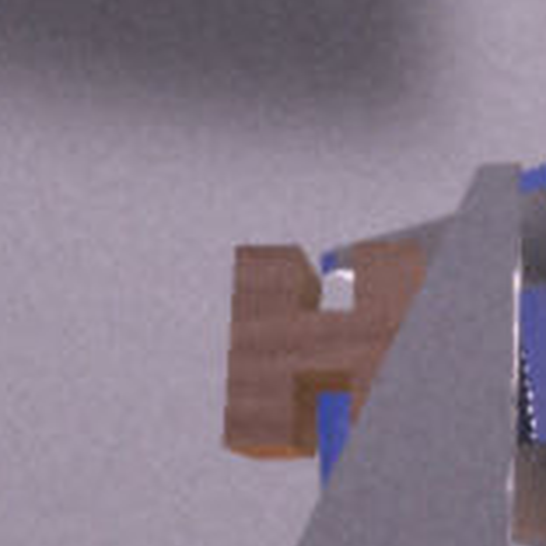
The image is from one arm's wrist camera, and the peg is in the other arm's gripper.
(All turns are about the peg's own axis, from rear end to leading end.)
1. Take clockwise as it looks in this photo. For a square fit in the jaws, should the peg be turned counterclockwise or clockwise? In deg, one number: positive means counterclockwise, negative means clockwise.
+6
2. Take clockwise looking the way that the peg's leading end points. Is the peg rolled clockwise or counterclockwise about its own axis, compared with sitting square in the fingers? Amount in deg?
6 degrees counterclockwise
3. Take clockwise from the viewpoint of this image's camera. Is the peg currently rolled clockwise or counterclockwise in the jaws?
Clockwise
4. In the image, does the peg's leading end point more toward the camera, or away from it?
Toward
